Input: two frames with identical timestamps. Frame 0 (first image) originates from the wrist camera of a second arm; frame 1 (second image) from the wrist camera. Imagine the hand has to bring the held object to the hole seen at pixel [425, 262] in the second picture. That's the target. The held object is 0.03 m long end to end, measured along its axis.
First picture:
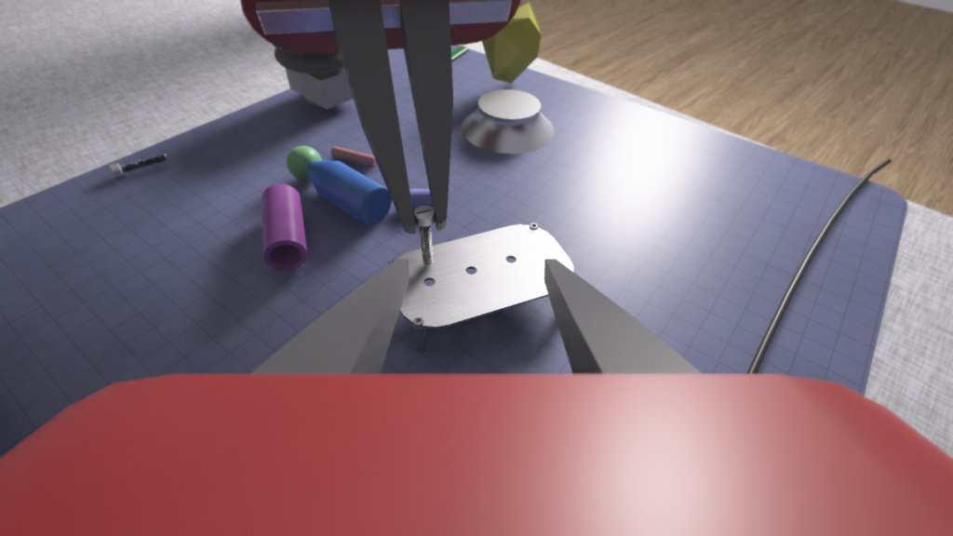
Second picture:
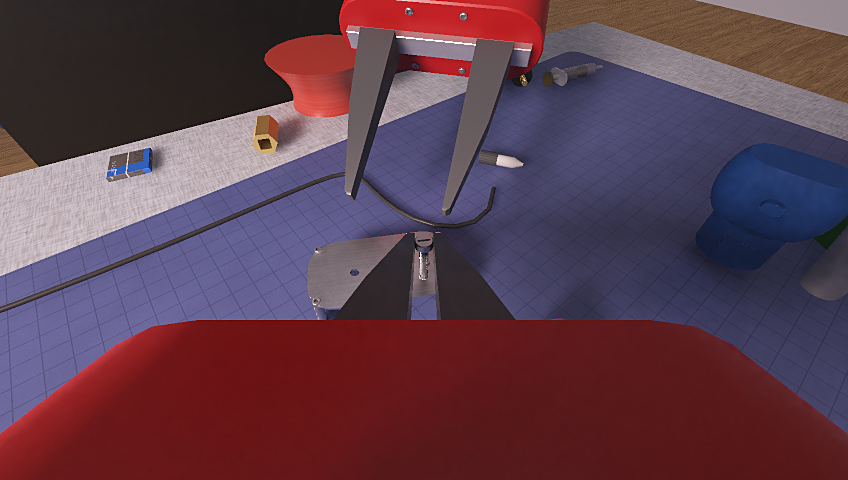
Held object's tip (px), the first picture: [427, 262]
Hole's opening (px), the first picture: [429, 281]
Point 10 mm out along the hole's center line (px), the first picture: [428, 266]
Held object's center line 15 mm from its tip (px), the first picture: [426, 237]
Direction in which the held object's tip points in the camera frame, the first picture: [-0.01, 0.71, 0.71]
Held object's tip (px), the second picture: [423, 276]
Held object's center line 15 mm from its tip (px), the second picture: [423, 259]
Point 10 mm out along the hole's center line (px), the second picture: [425, 251]
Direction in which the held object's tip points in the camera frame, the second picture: [-0.01, 0.69, 0.73]
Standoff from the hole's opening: 1.5 mm
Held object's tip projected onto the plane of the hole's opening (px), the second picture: [423, 278]
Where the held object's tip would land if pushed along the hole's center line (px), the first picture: [428, 264]
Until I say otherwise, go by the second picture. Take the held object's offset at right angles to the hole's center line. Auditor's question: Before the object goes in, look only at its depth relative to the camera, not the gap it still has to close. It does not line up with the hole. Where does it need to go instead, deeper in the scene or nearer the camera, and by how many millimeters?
Deeper in the scene, 11.4 mm
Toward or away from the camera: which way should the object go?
Away from the camera
